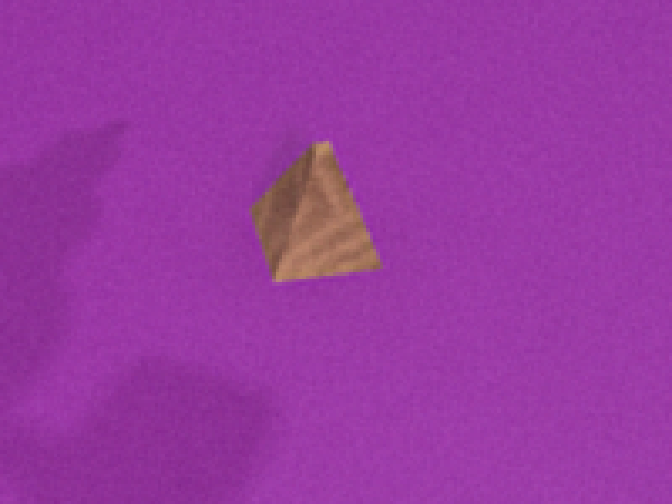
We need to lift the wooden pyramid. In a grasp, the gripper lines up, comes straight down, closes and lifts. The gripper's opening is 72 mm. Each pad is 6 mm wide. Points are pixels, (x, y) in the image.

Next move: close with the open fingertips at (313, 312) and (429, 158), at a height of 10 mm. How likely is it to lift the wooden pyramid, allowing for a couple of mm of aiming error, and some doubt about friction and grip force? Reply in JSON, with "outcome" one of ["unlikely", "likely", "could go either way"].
{"outcome": "unlikely"}
